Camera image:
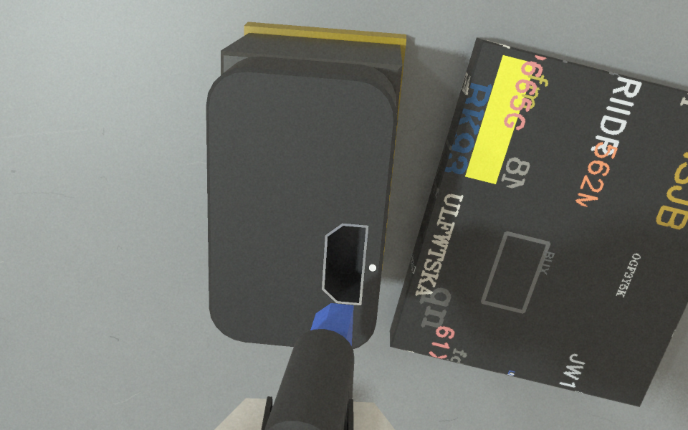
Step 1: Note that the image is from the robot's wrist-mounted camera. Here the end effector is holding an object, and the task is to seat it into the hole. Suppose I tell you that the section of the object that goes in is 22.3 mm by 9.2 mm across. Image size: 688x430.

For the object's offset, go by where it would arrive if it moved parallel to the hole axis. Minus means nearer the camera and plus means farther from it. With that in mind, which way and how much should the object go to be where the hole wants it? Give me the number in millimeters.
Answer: -11 mm
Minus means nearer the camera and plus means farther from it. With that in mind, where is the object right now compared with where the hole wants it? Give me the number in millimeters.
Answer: +11 mm
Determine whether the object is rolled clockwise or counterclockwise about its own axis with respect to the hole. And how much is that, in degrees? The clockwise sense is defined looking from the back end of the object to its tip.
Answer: counterclockwise, 2 degrees
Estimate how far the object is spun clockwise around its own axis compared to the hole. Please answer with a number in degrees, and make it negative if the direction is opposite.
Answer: -2
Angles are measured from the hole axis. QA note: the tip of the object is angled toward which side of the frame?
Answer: Right
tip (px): (333, 341)
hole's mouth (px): (344, 264)
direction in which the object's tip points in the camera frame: [0.13, -0.38, 0.92]
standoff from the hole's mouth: 21 mm
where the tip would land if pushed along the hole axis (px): (339, 299)
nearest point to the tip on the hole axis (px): (338, 304)
